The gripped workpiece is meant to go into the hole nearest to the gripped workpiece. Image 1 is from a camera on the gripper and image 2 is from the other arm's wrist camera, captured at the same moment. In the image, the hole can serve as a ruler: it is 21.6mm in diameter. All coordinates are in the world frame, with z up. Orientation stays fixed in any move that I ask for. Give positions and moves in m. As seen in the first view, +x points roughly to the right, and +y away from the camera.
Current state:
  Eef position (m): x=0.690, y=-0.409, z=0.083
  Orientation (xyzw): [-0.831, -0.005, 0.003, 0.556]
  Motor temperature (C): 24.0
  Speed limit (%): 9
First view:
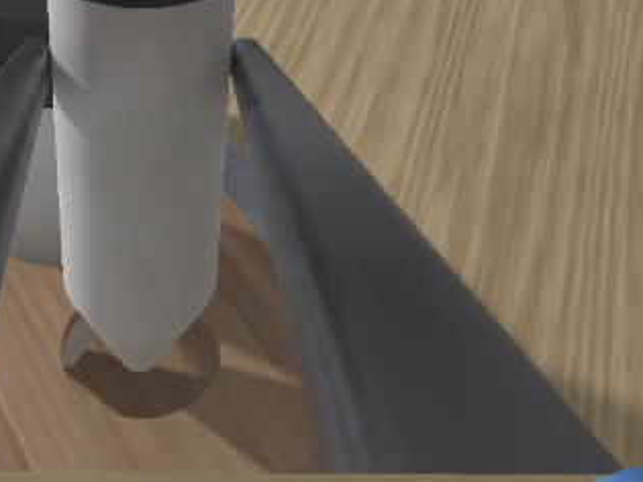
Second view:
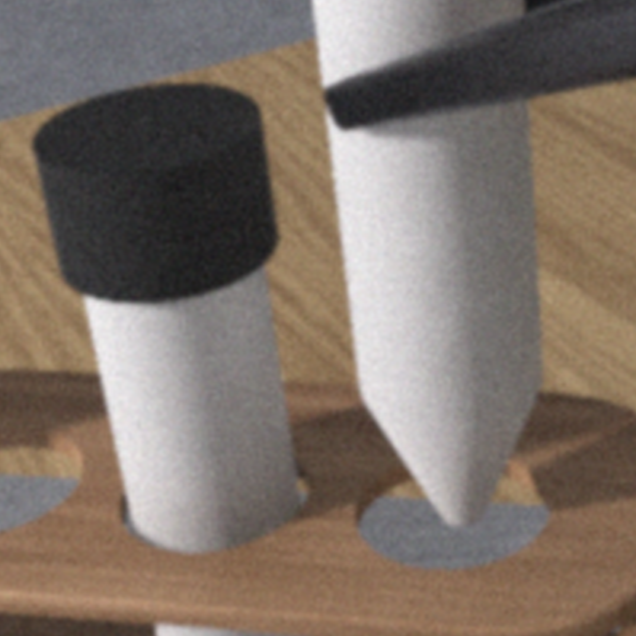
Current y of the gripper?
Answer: -0.409 m
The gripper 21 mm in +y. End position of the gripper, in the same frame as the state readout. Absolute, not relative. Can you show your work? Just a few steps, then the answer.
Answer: Now at x=0.690, y=-0.409, z=0.083
Move by x=0.000, y=0.021, z=0.000
x: 0.690 + 0.000 = 0.690
y: -0.409 + 0.021 = -0.388
z: 0.083 + 0.000 = 0.083
Answer: x=0.690, y=-0.388, z=0.083
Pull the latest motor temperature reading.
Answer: 24.0 C
